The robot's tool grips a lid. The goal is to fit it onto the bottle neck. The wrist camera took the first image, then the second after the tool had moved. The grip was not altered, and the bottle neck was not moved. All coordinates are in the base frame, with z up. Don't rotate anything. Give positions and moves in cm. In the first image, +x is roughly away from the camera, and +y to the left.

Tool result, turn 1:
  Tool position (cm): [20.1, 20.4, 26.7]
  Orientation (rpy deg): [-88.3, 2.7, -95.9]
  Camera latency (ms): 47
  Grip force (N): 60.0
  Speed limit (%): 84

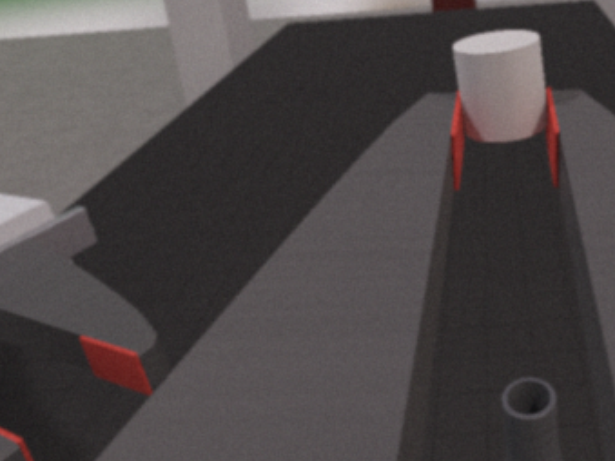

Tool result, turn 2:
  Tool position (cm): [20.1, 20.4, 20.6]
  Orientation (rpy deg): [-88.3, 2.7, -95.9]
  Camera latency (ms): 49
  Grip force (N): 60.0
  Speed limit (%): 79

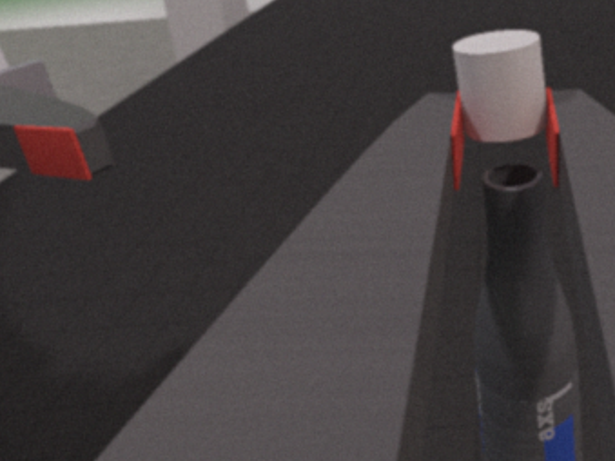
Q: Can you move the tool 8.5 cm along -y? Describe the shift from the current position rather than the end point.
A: [0.0, -8.5, 0.0]

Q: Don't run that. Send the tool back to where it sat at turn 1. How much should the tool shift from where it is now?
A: [0.0, 0.0, 6.1]
